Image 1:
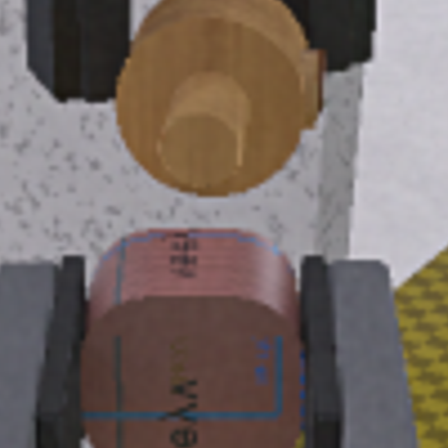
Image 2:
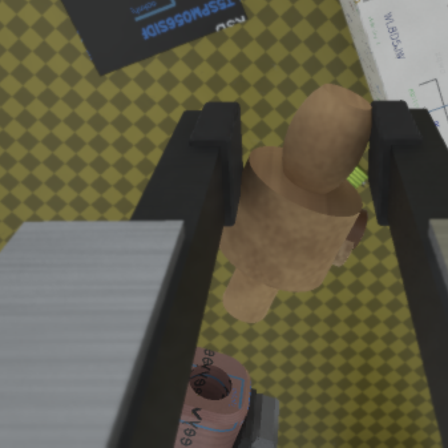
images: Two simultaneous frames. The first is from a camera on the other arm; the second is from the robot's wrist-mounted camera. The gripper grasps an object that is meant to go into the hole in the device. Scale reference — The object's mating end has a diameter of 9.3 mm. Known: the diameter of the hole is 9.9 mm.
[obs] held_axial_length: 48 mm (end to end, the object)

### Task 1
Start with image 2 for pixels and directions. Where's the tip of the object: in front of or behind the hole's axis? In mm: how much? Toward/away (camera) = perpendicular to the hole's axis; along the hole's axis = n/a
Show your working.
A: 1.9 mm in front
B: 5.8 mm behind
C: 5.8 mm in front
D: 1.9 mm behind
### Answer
Image 2: tip at [243, 306], hole at [210, 381]
Image 1: tip at [200, 150], hole at [201, 306]
Let g be the gap along the axis, d the offset away from image 2's camera, and s the offset to the right in image 2
s ≈ 0.5 mm
In image 2 it looks 15.0 mm out along the axis: 0.72 g + 0.7 d = 15.0
In image 1 it looks 17.3 mm out along the axis: 0.46 g - 0.88 d + 0.16 s = 17.3
Solving: g = 26.4 mm, d = -5.8 mm
=> C

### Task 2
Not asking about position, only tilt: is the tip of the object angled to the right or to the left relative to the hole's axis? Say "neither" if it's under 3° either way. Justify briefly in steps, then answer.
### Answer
Tip at [243, 306]
30 mm back along its center line: [305, 181]
If it were straight, that would be at [294, 180]
The difference has a component of 10.5 px to the right
At about 5.52 px/mm, that's 10.5 / 5.52 = 1.9 mm
Its tail end leans asin(1.9 / 30) = 4° that way, so its tip points to the left
=> left

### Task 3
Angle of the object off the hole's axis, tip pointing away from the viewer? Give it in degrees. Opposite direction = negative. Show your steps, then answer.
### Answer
If it were straight, the object would be seen about 52° from end-on
It's seen about 55° from end-on
Its tail end leans 55 - 52 = 3° away from the viewer, so its tip points toward the viewer
=> -3
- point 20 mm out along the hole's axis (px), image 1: [203, 223]
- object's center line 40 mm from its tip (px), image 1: [225, 42]
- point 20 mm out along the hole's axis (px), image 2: [238, 313]
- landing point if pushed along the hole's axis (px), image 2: [205, 401]
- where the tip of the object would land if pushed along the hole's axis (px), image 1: [197, 253]

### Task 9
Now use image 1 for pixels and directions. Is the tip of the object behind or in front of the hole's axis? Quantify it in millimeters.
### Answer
in front, 5.8 mm

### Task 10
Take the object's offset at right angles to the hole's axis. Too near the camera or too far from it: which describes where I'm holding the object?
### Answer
Too near the camera.
